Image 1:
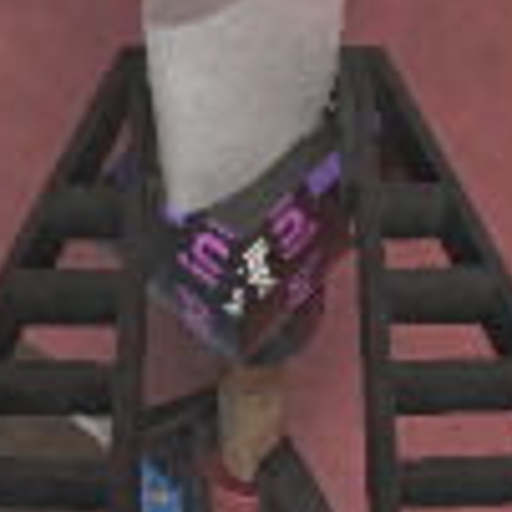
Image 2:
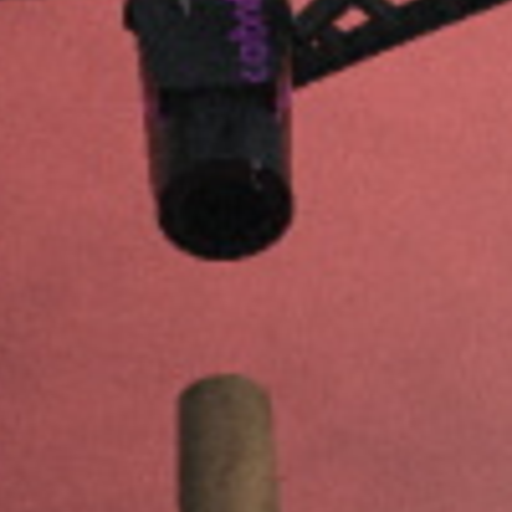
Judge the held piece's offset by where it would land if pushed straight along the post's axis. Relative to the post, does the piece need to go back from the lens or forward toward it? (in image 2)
Back from the lens, 1.8 mm.
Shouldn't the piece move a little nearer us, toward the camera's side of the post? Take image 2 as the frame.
No
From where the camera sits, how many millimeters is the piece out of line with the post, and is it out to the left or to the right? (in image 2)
1.6 mm, to the right
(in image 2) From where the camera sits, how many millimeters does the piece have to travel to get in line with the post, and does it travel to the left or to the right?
1.6 mm, to the left
